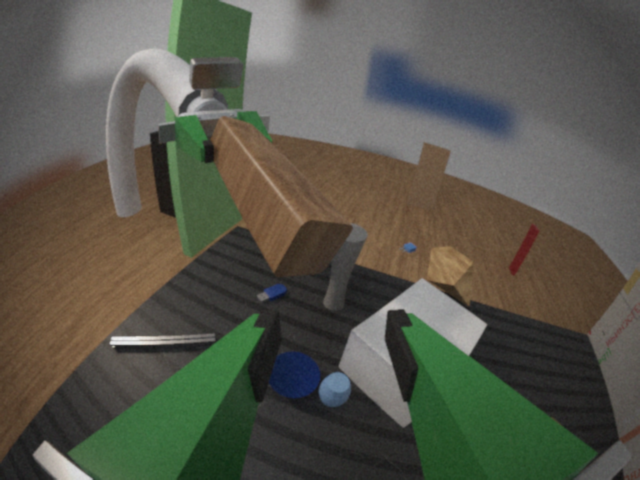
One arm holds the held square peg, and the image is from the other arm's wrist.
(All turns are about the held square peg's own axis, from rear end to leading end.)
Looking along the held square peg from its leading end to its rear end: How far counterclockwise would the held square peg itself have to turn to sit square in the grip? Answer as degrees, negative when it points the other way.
20
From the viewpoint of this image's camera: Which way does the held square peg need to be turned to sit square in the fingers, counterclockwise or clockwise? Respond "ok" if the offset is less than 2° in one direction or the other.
Counterclockwise
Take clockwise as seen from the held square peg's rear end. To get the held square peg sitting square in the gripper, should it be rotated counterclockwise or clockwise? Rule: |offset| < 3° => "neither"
Clockwise
